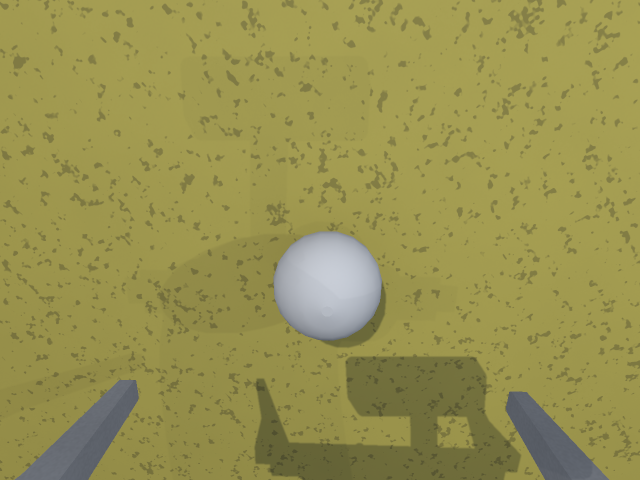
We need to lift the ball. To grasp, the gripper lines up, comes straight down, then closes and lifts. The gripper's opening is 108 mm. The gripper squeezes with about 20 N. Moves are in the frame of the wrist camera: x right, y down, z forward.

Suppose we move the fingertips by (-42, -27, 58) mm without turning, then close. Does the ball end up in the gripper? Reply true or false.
false

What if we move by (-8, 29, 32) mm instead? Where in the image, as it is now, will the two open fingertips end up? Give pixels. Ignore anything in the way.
(155, 432) and (442, 441)

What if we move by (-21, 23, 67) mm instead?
(161, 382) and (392, 389)

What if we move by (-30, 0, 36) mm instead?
(105, 352) and (384, 360)
